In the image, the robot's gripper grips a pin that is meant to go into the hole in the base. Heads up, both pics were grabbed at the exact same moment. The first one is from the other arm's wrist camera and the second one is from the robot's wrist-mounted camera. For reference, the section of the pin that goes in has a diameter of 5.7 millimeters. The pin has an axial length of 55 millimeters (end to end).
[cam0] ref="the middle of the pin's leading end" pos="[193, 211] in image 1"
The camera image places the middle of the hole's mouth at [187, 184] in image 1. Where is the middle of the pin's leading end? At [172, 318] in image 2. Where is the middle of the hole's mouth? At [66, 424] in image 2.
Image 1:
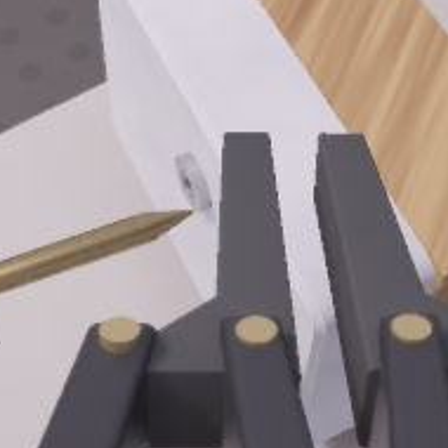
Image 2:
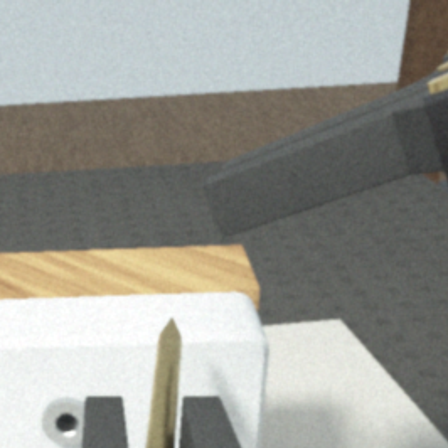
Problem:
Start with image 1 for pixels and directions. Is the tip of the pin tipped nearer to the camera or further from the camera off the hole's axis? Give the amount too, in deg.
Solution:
nearer, 10.0 deg

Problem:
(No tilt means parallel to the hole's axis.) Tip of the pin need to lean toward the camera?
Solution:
No

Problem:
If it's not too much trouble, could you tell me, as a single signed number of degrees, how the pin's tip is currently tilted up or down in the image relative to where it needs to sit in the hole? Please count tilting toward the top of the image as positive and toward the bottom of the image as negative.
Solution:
-2.5°

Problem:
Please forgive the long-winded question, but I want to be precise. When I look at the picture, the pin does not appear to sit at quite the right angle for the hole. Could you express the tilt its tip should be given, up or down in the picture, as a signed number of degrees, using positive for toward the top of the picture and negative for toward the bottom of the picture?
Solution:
+2.5°

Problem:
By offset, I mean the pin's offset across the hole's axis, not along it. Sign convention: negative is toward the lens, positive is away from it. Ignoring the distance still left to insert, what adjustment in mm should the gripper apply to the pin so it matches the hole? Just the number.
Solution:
43
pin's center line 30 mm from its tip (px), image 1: [34, 265]
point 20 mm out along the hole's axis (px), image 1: [103, 217]
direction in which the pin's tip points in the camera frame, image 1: [0.94, -0.32, 0.05]
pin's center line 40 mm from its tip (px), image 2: [161, 430]
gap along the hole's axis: 11 mm
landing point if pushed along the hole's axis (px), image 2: [168, 299]
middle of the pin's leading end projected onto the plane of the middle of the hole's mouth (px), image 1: [245, 190]
